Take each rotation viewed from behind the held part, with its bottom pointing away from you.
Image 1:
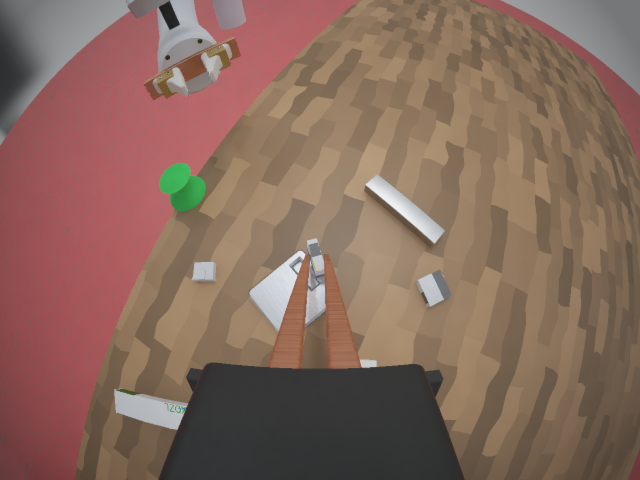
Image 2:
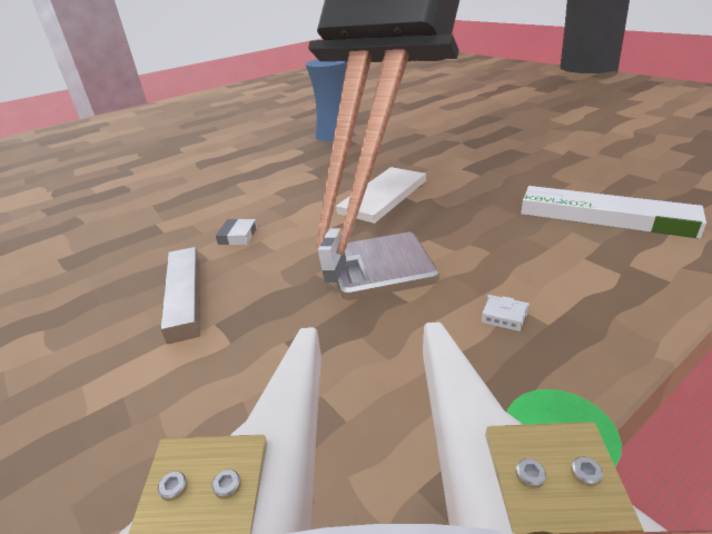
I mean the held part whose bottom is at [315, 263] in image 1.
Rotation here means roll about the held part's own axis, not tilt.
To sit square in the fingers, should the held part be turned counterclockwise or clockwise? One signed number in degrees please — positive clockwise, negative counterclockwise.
17
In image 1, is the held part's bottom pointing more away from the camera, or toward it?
Away
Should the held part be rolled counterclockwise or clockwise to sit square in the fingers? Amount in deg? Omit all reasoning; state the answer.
17 deg clockwise
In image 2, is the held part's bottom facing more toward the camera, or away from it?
Away
